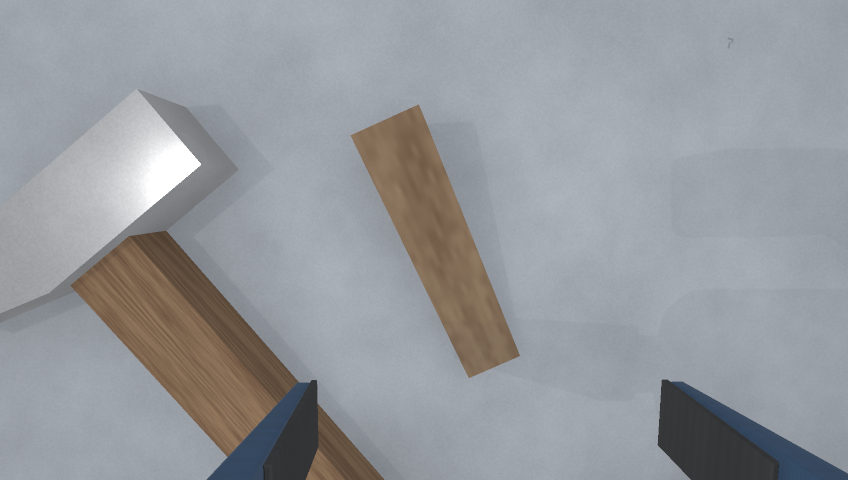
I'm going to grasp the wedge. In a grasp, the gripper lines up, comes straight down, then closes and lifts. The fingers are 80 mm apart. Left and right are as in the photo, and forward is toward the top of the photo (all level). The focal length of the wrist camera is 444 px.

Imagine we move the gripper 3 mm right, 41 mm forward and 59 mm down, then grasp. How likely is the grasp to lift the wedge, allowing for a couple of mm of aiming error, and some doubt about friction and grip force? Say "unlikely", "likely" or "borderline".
likely

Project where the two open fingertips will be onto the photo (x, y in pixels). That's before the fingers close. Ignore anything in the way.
(359, 222) and (582, 222)

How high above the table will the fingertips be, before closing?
17 mm
